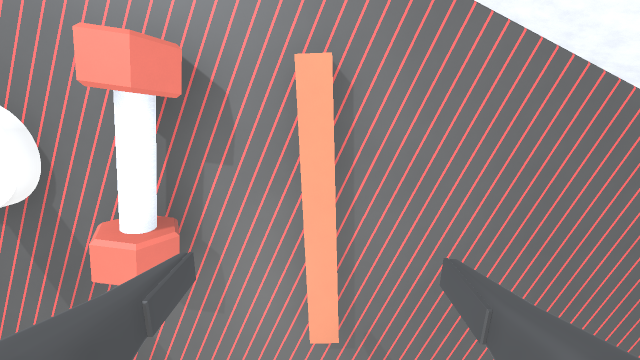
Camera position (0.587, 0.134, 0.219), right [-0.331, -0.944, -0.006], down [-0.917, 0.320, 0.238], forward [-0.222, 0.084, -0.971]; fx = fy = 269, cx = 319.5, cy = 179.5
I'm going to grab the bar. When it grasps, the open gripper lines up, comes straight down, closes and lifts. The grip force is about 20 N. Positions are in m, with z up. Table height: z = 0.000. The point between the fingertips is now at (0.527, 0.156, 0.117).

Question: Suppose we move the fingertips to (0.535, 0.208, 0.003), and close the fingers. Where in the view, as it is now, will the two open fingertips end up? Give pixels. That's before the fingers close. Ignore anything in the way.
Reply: (197, 203) and (320, 205)

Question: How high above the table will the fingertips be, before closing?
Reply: 0.003 m

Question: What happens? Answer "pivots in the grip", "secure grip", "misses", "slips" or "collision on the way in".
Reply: collision on the way in
